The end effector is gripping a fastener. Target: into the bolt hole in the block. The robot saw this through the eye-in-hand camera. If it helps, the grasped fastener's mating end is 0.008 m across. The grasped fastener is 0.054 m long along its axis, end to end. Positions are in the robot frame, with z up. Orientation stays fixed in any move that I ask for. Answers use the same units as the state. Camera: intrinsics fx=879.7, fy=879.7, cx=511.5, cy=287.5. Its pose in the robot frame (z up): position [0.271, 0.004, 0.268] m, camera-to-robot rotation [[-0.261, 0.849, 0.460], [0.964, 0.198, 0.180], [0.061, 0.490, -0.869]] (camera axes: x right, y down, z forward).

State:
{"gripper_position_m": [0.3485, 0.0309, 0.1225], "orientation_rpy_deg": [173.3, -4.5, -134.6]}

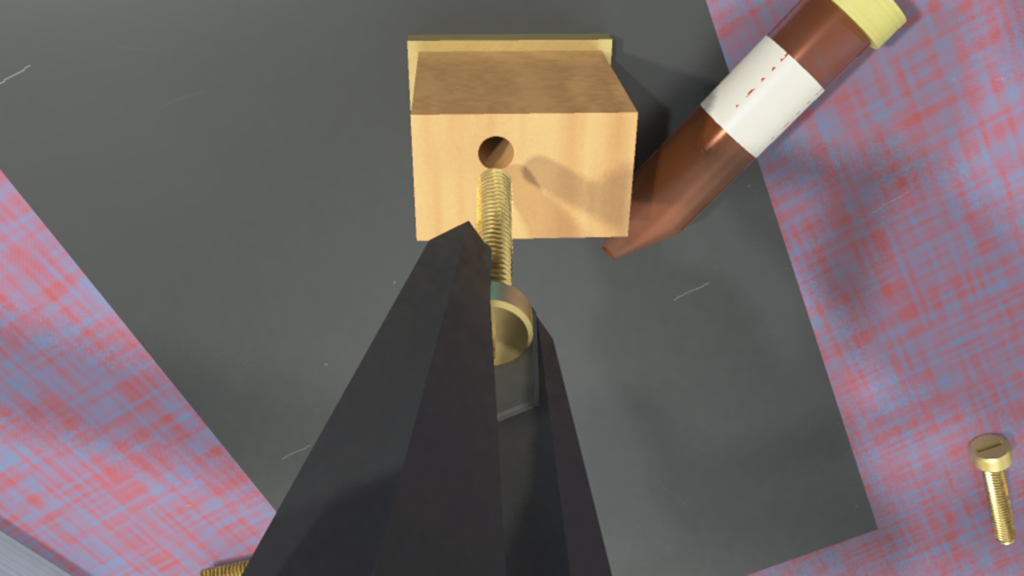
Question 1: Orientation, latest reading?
[173.3, -4.5, -134.6]
